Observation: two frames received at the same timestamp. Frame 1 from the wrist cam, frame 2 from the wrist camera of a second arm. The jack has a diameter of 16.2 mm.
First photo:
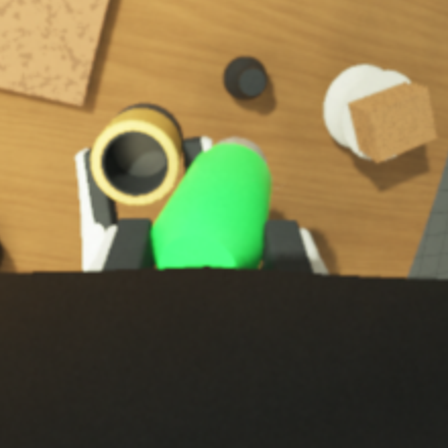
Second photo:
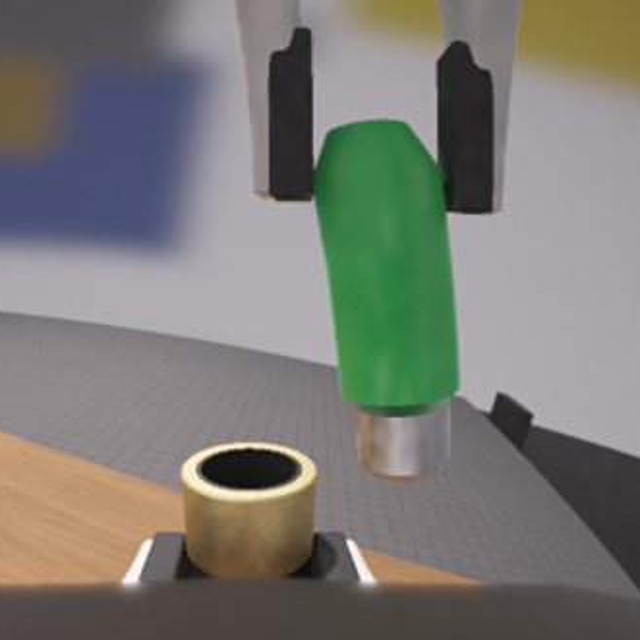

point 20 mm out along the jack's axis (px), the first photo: (121, 191)
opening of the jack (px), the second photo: (248, 467)
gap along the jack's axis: 1.0 mm
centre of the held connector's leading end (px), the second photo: (404, 467)
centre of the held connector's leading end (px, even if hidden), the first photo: (237, 165)
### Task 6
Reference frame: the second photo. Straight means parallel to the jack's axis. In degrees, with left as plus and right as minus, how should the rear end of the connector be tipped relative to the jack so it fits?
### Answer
-9°
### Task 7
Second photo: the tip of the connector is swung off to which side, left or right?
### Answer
right
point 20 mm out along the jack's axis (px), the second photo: (248, 348)
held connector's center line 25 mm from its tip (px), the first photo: (223, 202)
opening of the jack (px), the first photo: (134, 164)
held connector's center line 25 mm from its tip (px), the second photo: (394, 317)
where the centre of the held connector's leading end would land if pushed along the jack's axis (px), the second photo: (403, 473)
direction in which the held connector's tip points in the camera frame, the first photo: [0.17, -0.30, 0.94]
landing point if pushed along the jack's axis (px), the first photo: (237, 164)
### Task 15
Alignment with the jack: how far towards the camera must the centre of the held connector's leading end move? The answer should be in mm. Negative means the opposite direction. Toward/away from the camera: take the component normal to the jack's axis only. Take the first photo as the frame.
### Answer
-4.4
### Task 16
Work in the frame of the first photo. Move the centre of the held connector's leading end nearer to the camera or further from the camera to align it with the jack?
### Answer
further
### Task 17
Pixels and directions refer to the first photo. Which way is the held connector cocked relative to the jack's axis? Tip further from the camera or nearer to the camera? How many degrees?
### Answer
nearer, 2°
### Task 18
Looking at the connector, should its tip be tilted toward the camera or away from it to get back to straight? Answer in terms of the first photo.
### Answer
away
